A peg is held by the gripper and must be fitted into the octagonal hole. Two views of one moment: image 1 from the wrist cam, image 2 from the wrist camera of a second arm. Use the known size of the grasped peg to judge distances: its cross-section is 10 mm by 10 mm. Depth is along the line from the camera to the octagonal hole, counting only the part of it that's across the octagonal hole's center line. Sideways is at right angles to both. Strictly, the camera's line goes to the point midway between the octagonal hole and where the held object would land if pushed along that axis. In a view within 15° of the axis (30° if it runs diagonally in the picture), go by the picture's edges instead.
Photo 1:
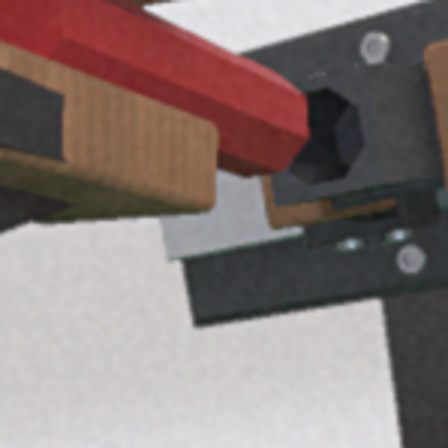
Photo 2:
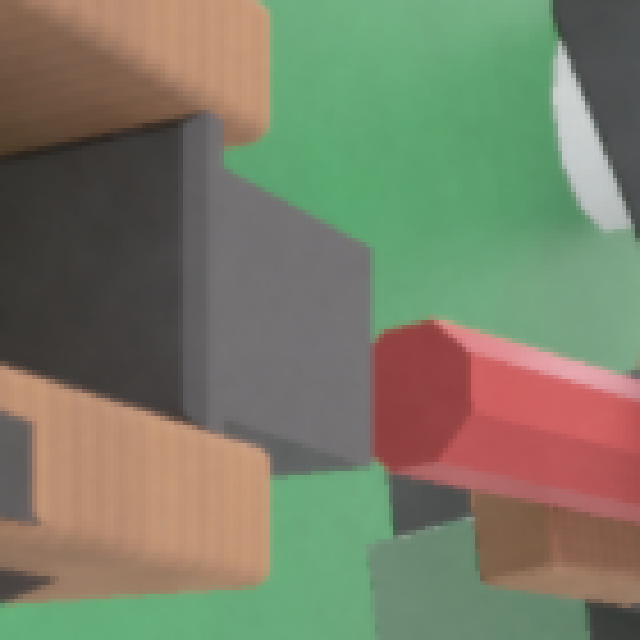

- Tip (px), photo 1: [261, 126]
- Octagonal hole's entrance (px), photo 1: [318, 136]
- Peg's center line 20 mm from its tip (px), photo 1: [163, 86]
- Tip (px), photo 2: [409, 395]
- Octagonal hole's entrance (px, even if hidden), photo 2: [272, 370]
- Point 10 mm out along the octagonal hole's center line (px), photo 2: [342, 397]
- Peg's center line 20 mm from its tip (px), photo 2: [559, 433]
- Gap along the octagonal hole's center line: 18.8 mm
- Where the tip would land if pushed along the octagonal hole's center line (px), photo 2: [286, 344]
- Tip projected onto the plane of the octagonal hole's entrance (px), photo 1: [329, 125]

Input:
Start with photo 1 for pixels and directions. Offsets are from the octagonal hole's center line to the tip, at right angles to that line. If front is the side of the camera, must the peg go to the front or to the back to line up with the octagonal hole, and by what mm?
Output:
To the back, 1.3 mm.

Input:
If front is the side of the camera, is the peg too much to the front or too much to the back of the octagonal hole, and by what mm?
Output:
Too much to the front, 1.3 mm.

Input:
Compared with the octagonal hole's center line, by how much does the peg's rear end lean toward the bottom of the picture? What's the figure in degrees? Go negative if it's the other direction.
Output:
-10

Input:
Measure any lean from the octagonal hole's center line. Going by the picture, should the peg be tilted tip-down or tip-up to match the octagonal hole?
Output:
tip-up

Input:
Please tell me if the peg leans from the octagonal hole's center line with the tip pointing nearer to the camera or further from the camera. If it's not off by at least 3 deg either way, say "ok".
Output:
ok

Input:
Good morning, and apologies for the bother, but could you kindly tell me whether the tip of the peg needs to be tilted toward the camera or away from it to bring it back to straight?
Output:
Away

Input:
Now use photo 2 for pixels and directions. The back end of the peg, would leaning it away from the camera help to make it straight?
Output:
Yes

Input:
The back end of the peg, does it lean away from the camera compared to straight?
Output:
No

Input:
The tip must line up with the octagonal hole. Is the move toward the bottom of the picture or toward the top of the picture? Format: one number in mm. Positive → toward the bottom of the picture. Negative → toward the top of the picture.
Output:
1.8

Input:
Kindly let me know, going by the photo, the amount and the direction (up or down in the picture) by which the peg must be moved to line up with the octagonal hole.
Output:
Down, 1.8 mm
